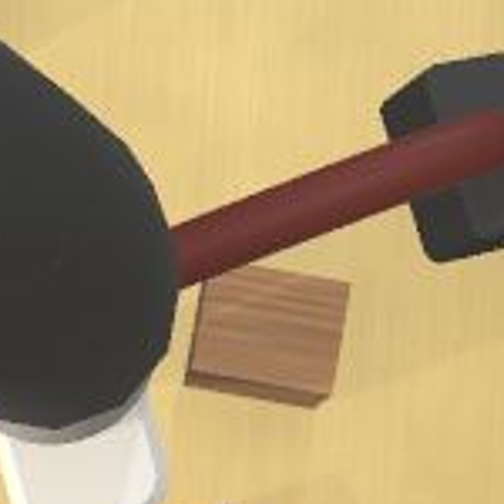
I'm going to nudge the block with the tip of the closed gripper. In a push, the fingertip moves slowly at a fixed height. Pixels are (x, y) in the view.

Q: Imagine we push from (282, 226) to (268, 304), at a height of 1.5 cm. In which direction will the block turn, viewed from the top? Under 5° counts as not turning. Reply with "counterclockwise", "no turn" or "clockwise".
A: no turn
